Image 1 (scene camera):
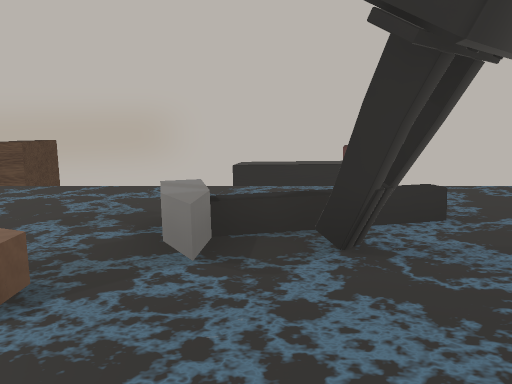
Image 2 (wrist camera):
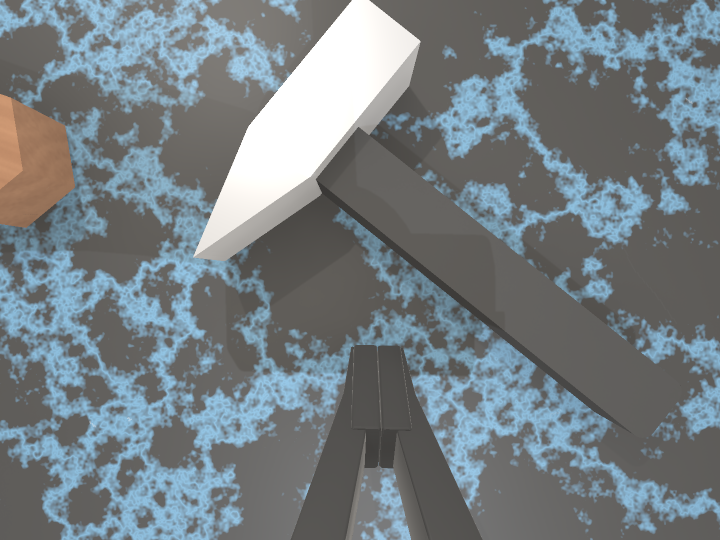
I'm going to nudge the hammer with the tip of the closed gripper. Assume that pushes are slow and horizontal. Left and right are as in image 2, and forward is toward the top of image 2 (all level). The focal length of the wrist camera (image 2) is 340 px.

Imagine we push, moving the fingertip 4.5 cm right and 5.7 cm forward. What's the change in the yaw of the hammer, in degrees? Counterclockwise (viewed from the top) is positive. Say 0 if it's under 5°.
25
